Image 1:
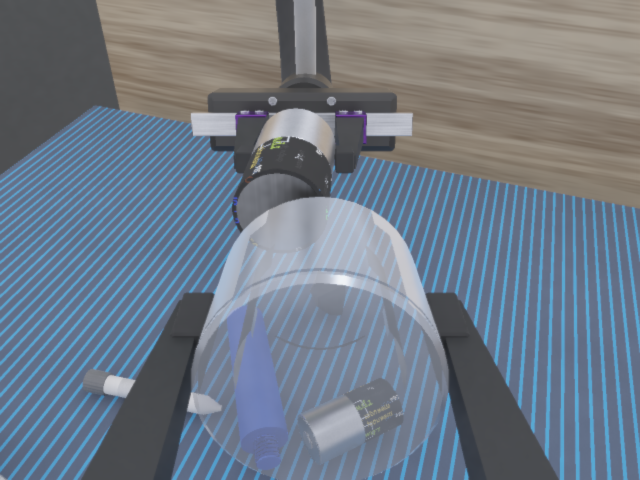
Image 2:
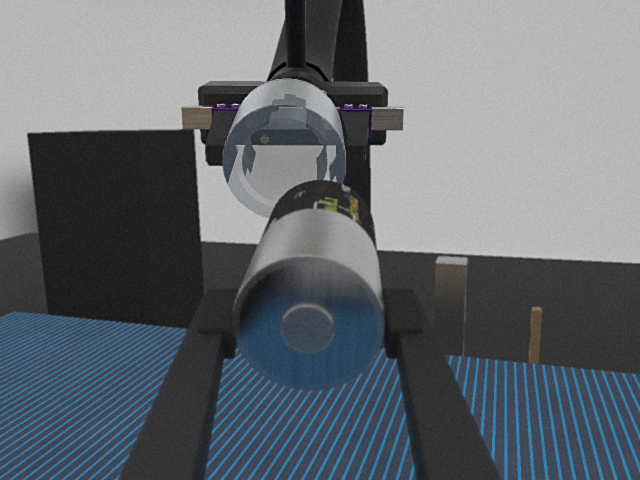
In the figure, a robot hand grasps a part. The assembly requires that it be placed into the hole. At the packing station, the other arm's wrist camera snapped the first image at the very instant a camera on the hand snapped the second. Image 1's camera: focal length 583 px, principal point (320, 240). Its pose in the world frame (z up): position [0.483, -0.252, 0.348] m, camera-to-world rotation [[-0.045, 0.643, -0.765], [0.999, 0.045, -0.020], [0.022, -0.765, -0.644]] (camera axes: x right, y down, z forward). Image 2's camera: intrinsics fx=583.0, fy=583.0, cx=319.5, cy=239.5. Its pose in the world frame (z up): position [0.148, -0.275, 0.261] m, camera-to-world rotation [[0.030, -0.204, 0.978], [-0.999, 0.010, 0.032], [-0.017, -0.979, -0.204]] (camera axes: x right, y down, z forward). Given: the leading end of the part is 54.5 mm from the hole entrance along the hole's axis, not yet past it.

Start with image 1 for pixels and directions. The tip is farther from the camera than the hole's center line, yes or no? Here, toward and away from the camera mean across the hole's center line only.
yes

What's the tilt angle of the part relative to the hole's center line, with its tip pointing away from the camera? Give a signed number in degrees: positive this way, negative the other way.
8

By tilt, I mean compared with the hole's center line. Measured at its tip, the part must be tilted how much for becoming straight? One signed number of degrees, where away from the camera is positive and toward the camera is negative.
-8°
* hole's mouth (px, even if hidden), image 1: (320, 287)
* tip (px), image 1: (279, 213)
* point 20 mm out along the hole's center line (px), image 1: (320, 254)
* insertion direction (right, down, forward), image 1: [0.00, 0.40, -0.92]
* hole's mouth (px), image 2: (284, 165)
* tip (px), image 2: (321, 230)
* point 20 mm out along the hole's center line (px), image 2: (282, 185)
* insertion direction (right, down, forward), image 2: [-0.01, -0.48, 0.88]
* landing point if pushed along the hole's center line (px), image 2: (319, 166)
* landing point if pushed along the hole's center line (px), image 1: (266, 289)
